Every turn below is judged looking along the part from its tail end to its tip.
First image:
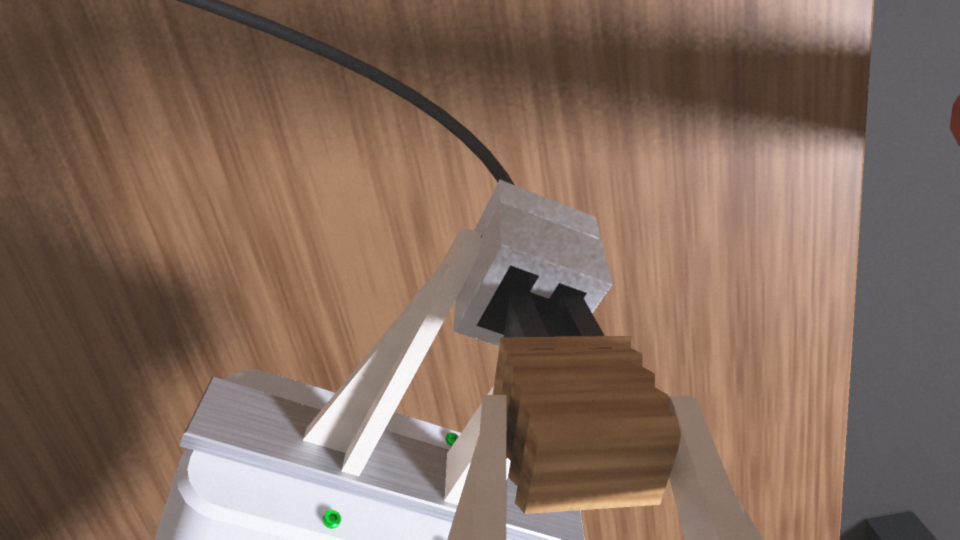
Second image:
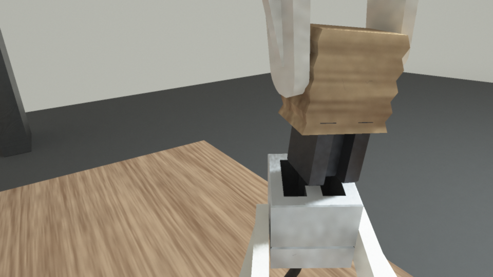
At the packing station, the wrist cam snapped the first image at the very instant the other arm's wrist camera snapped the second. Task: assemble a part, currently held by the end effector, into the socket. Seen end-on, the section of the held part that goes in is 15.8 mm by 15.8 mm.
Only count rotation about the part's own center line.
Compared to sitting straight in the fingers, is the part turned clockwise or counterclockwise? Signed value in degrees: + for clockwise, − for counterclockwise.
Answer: 7.3
